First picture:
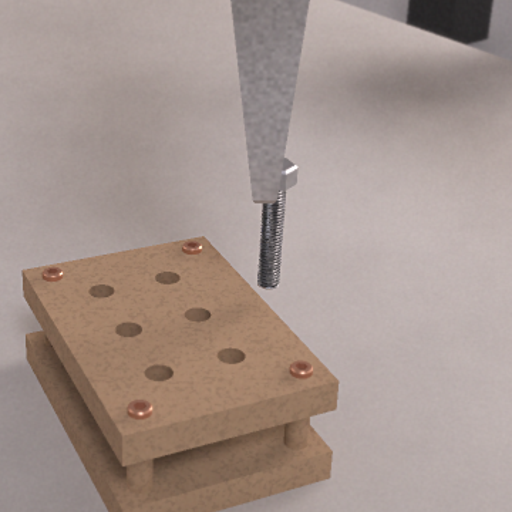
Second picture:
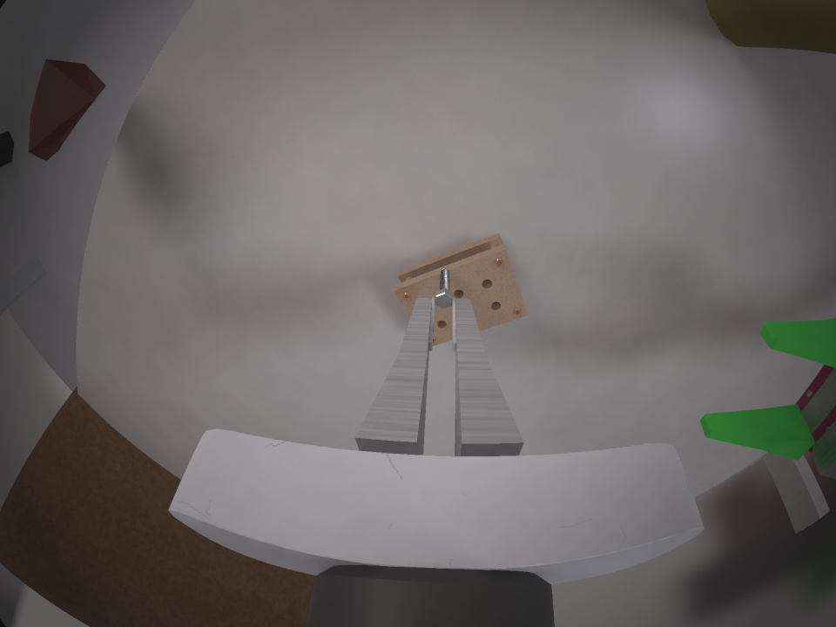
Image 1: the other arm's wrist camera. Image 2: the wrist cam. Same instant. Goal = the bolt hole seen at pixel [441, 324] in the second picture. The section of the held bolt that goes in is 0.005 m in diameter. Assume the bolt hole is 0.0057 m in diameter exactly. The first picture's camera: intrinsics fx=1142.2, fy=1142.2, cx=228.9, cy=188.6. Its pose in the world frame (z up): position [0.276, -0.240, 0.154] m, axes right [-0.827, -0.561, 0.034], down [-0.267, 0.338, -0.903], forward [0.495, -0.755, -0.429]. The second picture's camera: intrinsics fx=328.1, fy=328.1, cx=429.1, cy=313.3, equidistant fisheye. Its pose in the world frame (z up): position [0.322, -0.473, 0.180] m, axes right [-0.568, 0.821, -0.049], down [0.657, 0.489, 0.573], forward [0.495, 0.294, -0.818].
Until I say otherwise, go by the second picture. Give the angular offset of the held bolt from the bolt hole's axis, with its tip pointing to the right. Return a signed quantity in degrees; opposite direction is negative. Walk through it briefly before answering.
Tip at x=445, y=272
20 mm back along its center line: x=444, y=291
If it were straight, that would be at x=444, y=292
The difference has a component of 0.7 px to the left
At about 2.13 px/mm, that's 0.7 / 2.13 = 0.3 mm
Its back end leans asin(0.3 / 20) = 1° that way, so its tip points to the right
Answer: 1

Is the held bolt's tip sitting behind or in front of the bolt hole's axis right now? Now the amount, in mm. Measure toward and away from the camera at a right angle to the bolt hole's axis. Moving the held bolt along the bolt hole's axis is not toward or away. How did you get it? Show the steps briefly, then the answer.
The second picture: tip at x=445, y=272, bolt hole at x=441, y=324
The first picture: tip at x=268, y=284, bolt hole at x=101, y=291
Let g be the gap along the axis, d the offset away from the second picture's camera, and s the offset to the right in the second picture
s ≈ 1.2 mm
In the second picture it looks -27.2 mm out along the axis: 0.6 g + 0.8 d = -27.2
In the first picture it looks 0.6 mm out along the axis: 0.86 g + 0.05 d - 0.51 s = 0.6
Solving: g = 3.5 mm, d = -36.7 mm
Answer: In front, 36.7 mm
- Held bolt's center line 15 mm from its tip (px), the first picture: x=272, y=222
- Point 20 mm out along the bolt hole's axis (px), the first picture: x=100, y=210
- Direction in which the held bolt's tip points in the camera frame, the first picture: [-0.05, 0.91, 0.41]
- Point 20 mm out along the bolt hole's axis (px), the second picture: x=441, y=346
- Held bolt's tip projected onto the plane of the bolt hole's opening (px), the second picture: x=445, y=269
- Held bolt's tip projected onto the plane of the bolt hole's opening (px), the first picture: x=267, y=297
